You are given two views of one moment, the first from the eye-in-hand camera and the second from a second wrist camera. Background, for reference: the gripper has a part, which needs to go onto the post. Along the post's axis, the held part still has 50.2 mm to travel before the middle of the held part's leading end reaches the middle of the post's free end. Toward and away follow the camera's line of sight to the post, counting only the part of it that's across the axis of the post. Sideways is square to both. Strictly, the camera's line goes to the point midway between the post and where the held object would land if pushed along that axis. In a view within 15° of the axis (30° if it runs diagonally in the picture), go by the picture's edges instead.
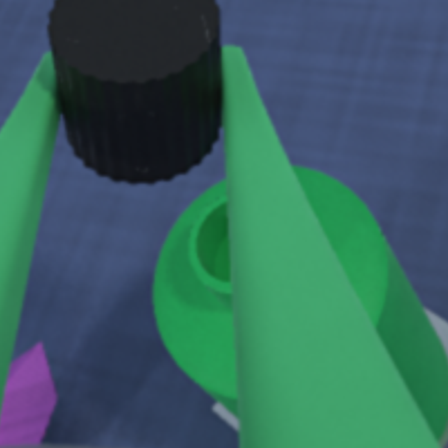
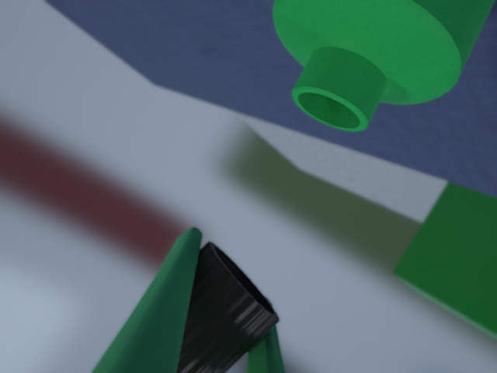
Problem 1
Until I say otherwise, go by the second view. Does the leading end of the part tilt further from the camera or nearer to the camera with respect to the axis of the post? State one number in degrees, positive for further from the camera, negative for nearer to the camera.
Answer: 1
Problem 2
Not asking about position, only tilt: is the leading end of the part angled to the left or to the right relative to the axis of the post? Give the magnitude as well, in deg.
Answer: Right, 20°
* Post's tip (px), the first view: (237, 239)
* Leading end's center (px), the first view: (143, 120)
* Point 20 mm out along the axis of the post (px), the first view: (204, 196)
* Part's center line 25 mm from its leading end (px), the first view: (133, 17)
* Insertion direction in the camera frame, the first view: [0.38, 0.59, 0.71]
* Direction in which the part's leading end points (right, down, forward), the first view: [0.06, 0.74, 0.68]
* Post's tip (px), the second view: (328, 111)
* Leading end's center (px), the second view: (244, 279)
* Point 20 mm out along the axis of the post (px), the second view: (295, 176)
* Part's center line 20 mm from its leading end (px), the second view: (186, 333)
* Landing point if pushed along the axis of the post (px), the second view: (328, 111)
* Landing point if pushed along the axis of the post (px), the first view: (237, 239)
